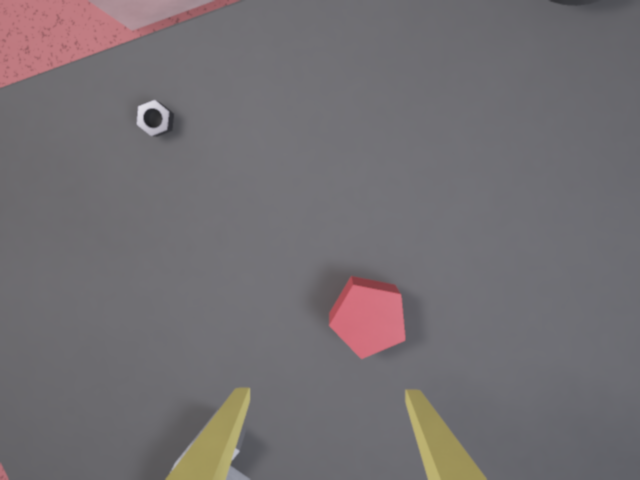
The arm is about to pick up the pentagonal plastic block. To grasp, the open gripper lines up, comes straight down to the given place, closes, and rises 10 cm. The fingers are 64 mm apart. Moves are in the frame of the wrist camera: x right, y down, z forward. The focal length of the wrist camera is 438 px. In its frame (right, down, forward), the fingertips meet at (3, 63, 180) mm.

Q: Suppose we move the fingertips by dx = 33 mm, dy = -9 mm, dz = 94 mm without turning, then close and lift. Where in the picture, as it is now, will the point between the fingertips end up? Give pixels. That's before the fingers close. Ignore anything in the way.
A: (377, 326)

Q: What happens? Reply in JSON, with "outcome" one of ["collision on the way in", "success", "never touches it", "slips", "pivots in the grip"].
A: {"outcome": "never touches it"}
